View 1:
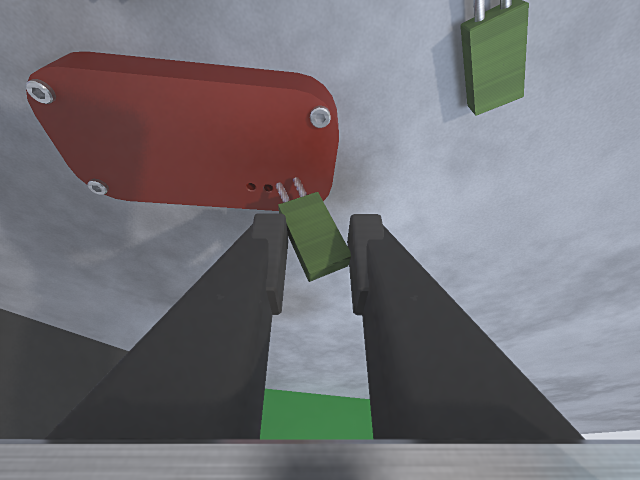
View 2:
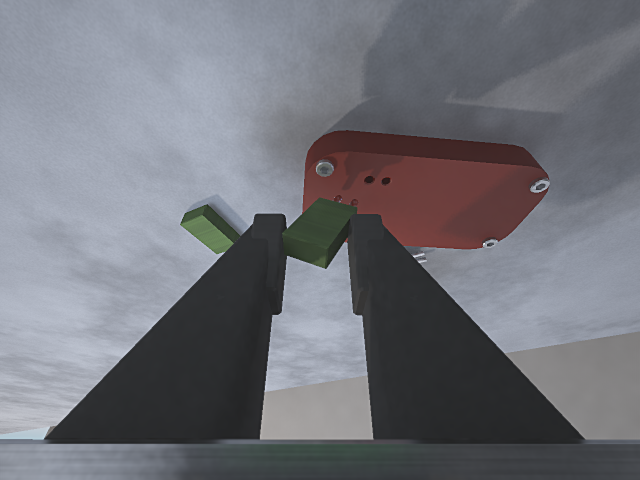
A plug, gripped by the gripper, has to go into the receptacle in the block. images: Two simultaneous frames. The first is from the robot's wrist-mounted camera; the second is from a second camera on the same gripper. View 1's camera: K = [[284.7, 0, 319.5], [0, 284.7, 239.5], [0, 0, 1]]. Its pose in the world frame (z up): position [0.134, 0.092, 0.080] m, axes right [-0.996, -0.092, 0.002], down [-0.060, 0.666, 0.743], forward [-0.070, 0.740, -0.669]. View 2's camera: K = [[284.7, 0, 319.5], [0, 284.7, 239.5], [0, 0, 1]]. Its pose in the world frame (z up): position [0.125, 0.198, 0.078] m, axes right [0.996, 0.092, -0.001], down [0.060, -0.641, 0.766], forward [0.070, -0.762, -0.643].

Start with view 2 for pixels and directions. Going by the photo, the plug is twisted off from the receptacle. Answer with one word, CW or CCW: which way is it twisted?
CCW
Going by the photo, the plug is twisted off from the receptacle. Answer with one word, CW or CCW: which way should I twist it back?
CW
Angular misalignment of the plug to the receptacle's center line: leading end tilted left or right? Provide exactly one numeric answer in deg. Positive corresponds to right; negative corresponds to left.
20.0
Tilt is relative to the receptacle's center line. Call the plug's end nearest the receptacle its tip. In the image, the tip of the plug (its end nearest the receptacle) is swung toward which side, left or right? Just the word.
right
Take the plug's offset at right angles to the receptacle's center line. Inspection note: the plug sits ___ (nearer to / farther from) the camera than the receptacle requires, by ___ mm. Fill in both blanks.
Farther from, 2 mm
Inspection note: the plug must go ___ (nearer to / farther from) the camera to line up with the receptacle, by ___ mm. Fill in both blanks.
Nearer to, 2 mm
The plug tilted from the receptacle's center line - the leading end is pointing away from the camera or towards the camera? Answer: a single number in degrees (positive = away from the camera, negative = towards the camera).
20.9
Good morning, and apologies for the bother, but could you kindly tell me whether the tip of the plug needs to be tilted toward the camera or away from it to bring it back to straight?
Toward
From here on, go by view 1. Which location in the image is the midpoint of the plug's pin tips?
(287, 182)
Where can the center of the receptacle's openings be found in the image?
(259, 187)
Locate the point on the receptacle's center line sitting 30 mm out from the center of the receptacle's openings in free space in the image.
(241, 269)
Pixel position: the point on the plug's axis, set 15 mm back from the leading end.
(308, 225)
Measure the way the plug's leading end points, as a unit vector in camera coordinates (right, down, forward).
[-0.41, -0.82, 0.40]
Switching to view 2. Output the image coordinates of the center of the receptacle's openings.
(377, 180)
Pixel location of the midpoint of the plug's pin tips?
(347, 200)
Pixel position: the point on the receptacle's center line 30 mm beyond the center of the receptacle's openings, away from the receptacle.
(395, 264)
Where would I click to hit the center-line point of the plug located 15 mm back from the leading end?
(327, 223)
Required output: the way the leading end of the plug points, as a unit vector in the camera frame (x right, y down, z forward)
[0.41, -0.51, 0.76]
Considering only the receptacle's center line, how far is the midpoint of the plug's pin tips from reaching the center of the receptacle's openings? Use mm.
3 mm
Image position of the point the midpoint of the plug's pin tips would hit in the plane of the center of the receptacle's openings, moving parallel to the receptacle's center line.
(346, 192)
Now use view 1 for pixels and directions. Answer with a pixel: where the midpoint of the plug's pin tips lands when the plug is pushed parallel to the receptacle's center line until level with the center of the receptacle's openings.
(288, 175)
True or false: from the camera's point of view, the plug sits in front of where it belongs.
True
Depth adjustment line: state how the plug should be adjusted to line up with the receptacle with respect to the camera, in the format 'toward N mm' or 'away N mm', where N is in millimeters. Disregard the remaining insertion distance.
away 7 mm
